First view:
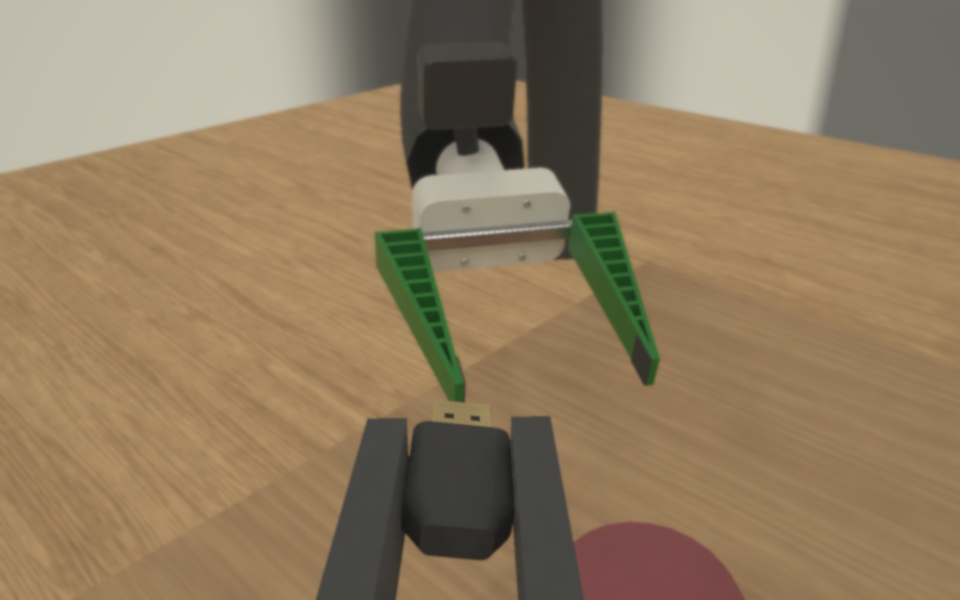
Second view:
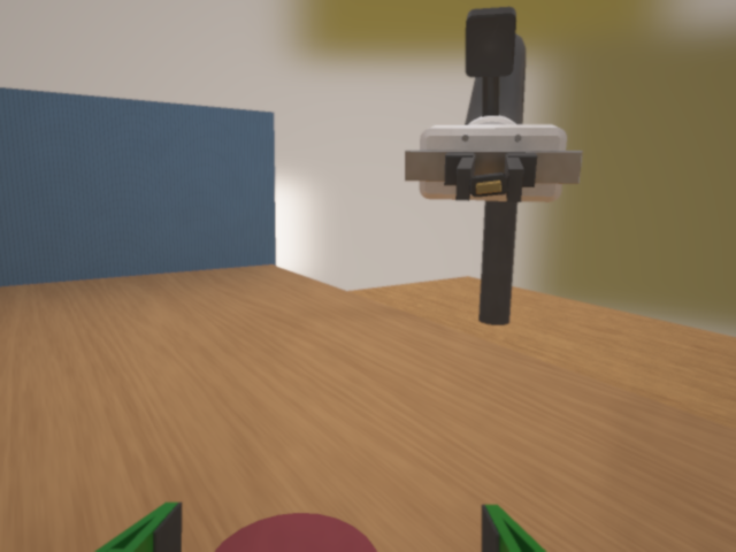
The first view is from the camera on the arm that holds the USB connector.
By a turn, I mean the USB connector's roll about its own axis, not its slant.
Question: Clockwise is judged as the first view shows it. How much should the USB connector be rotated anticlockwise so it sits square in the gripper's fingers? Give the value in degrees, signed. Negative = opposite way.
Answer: 8

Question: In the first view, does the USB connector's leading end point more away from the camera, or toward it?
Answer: away

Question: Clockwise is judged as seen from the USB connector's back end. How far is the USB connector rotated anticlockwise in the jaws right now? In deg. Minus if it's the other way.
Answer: -8

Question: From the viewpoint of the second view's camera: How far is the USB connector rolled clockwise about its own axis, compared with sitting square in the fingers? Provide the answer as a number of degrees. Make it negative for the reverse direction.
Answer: -8
